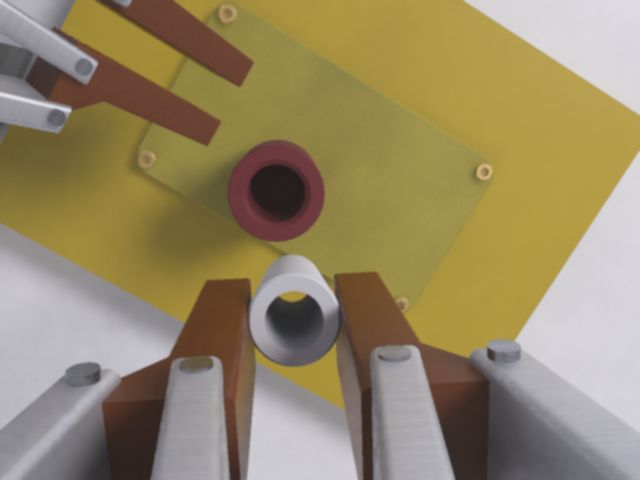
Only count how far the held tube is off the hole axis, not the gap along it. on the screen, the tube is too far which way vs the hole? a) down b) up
a
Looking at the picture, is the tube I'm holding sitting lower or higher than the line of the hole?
lower
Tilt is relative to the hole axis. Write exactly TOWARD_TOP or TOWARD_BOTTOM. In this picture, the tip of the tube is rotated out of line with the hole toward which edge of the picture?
TOWARD_BOTTOM
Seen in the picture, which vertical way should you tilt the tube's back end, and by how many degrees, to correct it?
Down, 9°
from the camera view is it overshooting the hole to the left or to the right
to the right
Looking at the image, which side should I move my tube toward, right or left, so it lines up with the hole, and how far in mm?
Left, 4.7 mm
